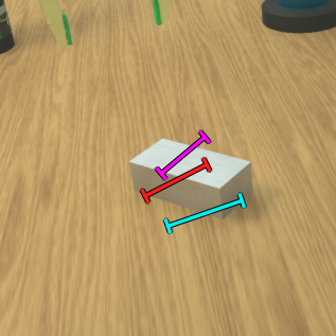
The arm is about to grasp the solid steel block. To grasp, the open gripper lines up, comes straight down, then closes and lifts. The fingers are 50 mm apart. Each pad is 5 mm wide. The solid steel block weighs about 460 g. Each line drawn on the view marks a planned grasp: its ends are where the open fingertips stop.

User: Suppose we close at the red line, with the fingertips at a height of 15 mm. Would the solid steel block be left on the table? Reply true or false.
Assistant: true
